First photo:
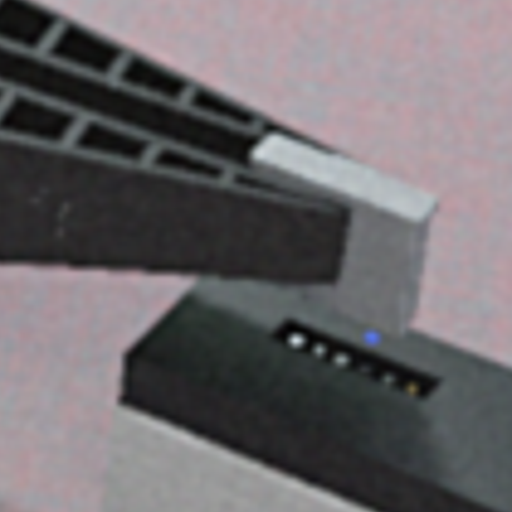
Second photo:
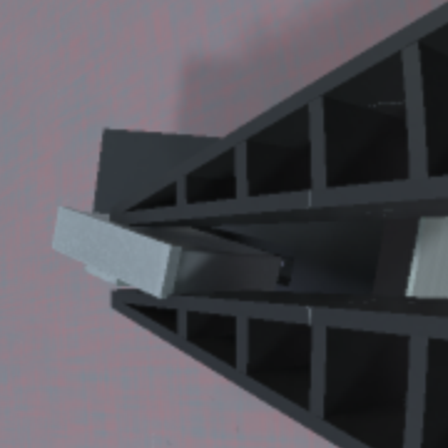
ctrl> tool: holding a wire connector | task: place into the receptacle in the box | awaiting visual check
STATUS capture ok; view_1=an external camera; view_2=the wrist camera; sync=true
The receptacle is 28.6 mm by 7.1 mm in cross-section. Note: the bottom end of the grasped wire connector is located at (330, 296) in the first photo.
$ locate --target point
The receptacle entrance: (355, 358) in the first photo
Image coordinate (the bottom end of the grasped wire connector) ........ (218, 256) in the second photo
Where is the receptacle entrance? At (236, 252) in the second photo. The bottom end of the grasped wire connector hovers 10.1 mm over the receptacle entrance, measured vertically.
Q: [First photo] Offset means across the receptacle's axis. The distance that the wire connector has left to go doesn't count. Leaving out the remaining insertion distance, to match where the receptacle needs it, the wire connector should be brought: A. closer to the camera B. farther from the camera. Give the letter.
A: A
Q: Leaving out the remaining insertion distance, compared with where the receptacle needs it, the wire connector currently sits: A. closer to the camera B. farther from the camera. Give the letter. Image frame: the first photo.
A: B
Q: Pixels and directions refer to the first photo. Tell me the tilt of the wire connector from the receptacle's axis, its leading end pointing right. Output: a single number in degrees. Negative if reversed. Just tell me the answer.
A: 2
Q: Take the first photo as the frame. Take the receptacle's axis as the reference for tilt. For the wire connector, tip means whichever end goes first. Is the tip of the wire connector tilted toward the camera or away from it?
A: away
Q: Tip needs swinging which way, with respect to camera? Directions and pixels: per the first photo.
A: Toward the camera.
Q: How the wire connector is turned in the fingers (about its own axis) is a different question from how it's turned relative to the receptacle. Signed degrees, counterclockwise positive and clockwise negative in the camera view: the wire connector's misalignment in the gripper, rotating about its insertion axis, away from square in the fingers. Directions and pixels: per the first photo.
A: -14°
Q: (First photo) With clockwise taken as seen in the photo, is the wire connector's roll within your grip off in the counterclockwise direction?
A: No
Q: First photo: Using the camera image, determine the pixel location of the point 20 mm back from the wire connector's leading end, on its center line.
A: (342, 198)
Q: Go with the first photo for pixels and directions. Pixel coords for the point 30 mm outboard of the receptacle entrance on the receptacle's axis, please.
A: (379, 209)
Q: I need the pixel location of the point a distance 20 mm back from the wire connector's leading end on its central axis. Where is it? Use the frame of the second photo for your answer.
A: (126, 248)
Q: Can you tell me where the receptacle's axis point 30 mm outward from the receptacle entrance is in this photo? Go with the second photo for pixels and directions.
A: (104, 246)
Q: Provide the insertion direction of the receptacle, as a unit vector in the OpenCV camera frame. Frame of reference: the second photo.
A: [0.83, 0.01, 0.55]
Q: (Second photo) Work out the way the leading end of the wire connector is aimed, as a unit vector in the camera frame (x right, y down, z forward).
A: [0.82, 0.05, 0.57]
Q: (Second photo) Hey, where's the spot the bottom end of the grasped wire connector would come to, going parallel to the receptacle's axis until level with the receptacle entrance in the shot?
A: (258, 258)
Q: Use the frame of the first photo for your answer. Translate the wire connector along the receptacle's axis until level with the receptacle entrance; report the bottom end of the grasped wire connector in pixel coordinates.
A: (322, 345)
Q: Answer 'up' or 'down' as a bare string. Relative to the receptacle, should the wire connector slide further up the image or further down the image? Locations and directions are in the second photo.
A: up
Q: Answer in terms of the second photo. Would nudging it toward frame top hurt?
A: No
